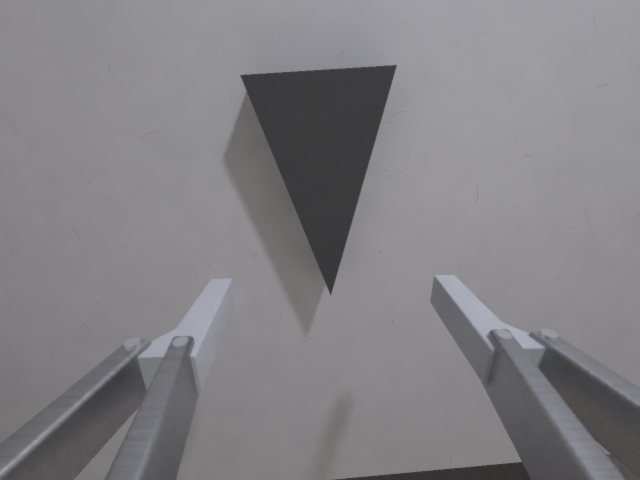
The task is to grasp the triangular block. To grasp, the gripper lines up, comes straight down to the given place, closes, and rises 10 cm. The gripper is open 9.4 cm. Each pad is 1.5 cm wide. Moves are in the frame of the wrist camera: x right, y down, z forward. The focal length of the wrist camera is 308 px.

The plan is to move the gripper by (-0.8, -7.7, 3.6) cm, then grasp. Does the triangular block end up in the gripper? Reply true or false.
true
